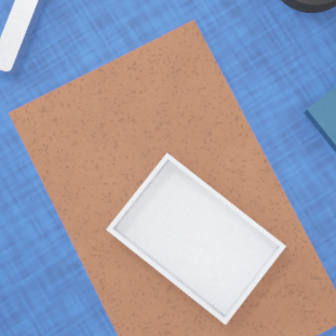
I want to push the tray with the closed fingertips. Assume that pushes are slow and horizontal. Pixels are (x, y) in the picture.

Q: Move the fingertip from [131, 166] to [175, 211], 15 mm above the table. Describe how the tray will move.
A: It slides along with almost no turn.
